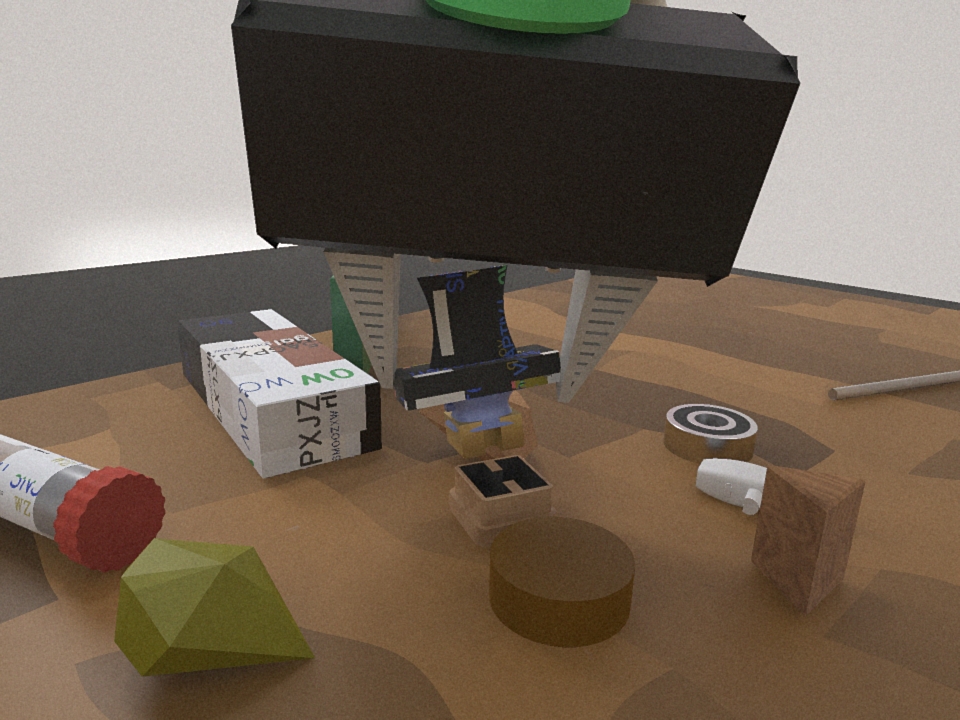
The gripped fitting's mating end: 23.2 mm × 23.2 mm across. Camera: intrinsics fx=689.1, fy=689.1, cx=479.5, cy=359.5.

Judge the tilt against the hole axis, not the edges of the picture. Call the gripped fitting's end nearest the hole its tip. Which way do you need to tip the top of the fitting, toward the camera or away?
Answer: toward
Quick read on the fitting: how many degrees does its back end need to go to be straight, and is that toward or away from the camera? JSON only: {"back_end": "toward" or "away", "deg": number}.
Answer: {"back_end": "toward", "deg": 8}
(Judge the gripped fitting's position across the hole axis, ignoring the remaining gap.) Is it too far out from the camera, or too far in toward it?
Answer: Too far out from the camera, 3.3 mm.
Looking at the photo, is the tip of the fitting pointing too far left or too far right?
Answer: It's pointing too far right.
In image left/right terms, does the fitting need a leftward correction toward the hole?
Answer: No
